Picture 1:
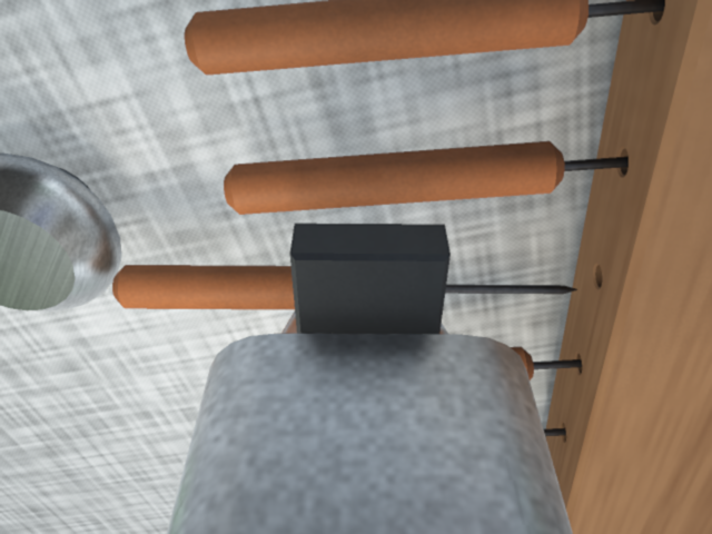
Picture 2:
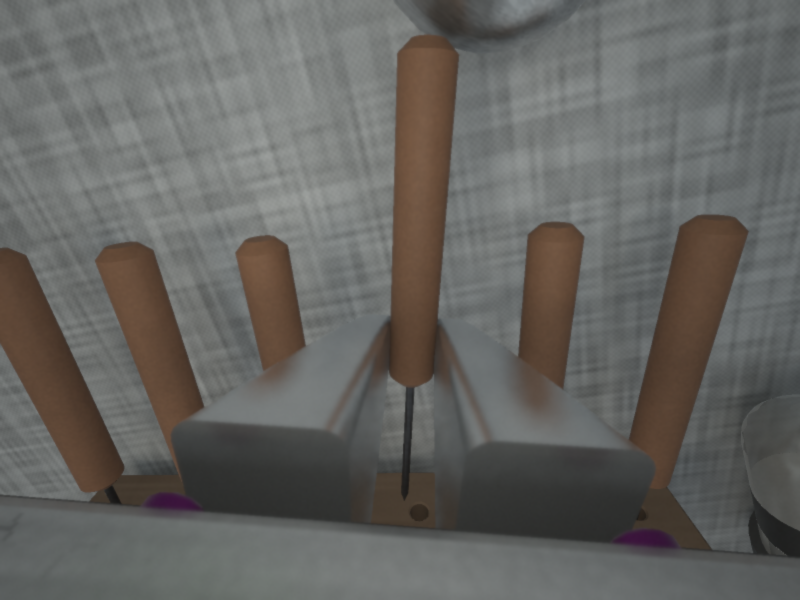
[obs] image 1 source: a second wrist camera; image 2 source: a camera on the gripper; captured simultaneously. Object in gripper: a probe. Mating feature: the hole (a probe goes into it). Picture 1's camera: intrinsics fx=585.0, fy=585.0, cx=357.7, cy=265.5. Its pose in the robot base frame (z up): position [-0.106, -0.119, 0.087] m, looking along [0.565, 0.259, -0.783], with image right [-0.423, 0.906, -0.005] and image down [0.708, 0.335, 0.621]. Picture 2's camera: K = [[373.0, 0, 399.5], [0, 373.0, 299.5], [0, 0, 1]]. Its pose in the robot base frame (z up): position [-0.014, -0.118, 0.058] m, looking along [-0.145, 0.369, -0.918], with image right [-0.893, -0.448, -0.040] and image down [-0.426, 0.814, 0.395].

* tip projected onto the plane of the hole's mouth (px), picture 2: (405, 509)
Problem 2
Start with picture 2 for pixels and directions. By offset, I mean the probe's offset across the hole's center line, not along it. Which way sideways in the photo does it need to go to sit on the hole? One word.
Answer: right
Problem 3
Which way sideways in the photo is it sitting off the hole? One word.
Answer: left
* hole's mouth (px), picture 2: (419, 511)
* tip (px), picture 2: (404, 500)
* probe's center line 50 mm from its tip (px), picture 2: (413, 329)
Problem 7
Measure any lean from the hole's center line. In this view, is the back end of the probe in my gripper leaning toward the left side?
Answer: No
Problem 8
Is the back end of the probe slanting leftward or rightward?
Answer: It slants rightward.
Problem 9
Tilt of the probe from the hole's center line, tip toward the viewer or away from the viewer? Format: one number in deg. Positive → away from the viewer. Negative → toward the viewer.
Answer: 0
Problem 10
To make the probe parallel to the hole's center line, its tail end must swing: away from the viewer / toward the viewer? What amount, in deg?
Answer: 0°
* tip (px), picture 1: (577, 289)
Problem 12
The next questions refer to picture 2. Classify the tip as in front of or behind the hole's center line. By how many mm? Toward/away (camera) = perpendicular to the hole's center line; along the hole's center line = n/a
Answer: behind, 0.6 mm
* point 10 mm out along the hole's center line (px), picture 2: (417, 483)
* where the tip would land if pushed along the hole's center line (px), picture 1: (594, 288)
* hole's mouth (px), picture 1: (597, 276)
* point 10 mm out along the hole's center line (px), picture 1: (549, 279)
